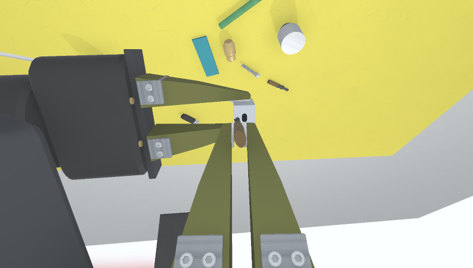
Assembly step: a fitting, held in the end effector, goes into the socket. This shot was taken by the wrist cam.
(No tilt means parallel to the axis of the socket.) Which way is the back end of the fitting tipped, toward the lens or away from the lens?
Toward the lens
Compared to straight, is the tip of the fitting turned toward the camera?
No
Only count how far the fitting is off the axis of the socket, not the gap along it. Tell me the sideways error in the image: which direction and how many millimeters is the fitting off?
Left, 5.3 mm
